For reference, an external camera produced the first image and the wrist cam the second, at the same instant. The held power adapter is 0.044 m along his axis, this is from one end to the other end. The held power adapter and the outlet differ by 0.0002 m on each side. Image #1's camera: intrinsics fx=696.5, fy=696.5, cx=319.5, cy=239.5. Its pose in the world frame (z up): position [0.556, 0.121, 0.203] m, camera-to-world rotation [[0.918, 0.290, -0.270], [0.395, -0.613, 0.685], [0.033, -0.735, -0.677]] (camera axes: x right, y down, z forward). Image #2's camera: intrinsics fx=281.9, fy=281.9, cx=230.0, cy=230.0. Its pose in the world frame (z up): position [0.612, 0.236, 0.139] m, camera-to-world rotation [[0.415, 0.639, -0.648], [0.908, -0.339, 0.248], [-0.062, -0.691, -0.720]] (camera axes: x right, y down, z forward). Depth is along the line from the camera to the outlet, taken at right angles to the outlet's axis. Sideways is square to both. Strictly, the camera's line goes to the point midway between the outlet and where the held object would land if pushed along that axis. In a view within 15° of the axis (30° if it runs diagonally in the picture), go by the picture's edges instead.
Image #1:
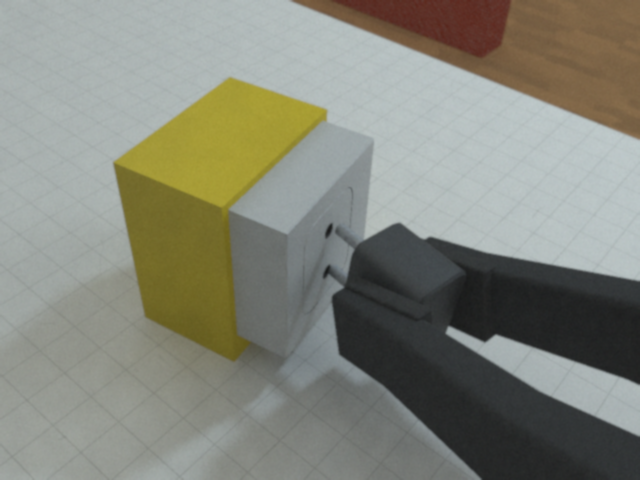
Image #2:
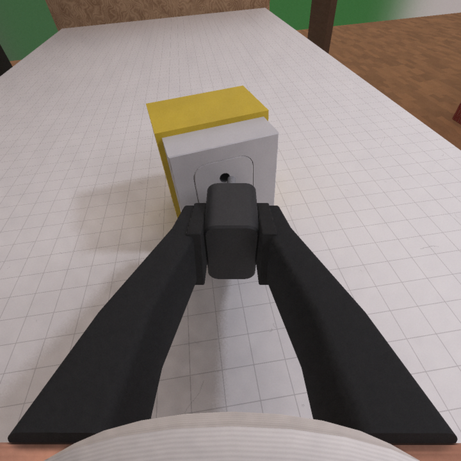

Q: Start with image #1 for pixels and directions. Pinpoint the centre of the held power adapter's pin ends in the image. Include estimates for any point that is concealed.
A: [335, 248]

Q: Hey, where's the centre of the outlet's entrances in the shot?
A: [327, 251]

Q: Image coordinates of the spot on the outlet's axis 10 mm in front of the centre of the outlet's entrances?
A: [354, 262]

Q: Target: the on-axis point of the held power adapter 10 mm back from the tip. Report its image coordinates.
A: [355, 266]

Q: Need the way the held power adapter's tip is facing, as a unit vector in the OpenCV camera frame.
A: [-0.66, -0.56, 0.49]

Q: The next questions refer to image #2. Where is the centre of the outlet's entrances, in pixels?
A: [226, 191]

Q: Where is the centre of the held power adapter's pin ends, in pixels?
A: [231, 192]

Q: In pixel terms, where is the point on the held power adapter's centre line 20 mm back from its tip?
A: [231, 218]

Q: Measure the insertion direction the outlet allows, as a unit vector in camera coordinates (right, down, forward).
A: [-0.31, -0.67, 0.67]

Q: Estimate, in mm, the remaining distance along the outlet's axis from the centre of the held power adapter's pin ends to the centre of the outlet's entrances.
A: 1.4 mm

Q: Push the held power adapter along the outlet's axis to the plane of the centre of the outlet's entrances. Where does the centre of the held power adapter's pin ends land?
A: [230, 190]

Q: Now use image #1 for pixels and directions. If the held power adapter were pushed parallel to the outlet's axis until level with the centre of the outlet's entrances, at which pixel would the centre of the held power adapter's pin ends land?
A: [331, 247]

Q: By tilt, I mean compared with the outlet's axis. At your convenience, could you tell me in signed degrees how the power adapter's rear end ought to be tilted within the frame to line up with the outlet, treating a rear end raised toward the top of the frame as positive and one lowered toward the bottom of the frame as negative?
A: +15°

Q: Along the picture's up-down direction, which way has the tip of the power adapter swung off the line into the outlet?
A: Upward

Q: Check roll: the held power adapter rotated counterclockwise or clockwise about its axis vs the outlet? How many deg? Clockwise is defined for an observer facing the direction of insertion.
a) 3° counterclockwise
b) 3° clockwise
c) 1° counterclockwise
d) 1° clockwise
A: b

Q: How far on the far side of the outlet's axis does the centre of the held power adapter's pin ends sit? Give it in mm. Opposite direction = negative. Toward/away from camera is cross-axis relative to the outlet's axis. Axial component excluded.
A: 2.0

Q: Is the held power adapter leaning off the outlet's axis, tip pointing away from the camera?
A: Yes

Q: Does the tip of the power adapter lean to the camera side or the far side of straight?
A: It leans to the far side, by 11°.
